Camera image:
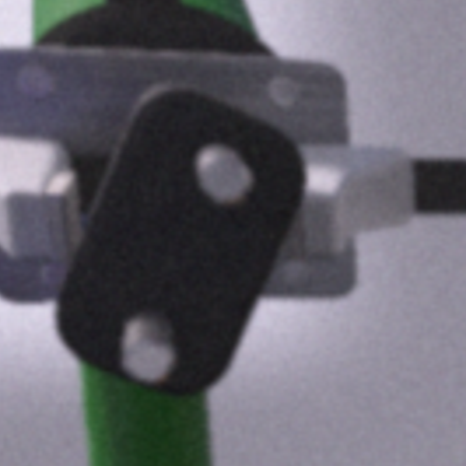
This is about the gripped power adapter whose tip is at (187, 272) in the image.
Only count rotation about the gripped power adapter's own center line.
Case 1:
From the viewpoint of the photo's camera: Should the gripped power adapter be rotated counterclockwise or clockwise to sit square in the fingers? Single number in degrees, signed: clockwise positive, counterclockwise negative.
-26
